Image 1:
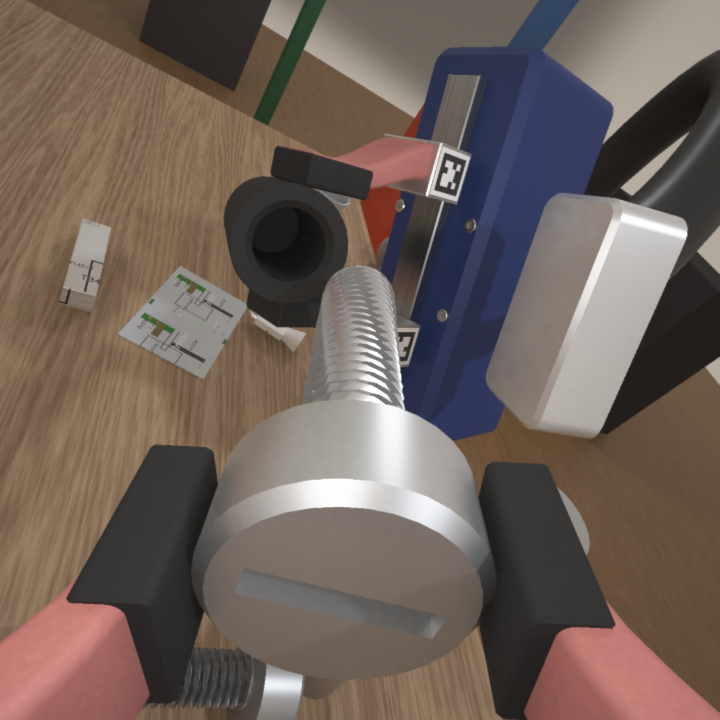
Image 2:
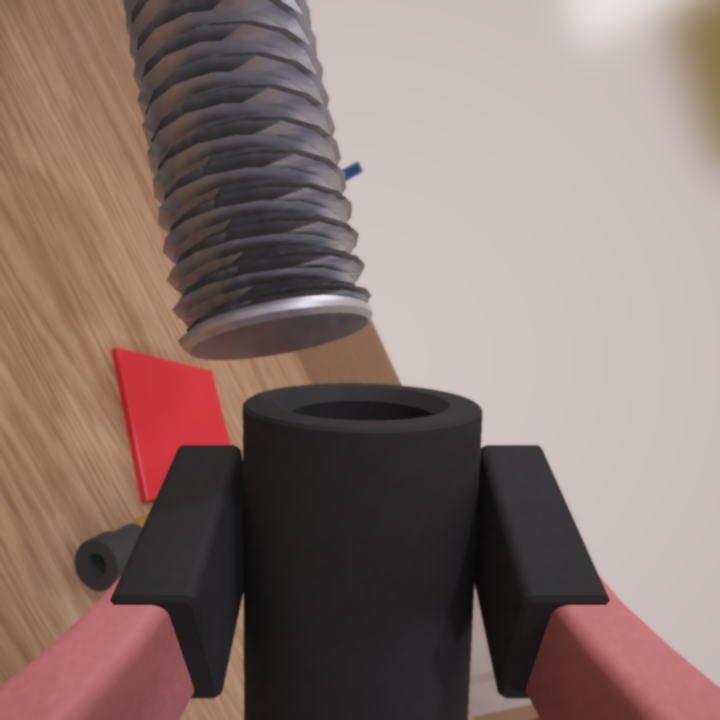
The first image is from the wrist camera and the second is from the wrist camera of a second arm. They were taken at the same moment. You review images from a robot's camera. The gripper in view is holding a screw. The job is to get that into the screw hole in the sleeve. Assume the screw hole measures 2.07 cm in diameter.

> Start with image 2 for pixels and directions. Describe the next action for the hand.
Tilt the screw's back end 12.3° right and 14.2° toward the camera, pivoting on its leading end. Shift the screw 9.6 mm right and 19.1 mm away from the camera. Then guide it straight in.
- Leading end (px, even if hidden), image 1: x=358, y=297
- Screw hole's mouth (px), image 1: x=290, y=246
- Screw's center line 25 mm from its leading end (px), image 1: x=356, y=340
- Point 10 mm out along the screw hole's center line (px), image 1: x=295, y=252
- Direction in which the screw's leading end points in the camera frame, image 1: [0.02, -0.51, 0.86]
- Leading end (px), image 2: x=282, y=339
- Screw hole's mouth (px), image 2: x=362, y=400
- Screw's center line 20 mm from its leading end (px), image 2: x=246, y=158
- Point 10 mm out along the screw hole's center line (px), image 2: x=364, y=330
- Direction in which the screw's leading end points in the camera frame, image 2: [0.21, 0.97, -0.12]
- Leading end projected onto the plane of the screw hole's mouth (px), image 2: x=281, y=434
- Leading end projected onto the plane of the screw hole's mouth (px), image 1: x=349, y=288
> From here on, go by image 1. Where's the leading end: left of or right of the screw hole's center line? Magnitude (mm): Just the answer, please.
16.9 mm right
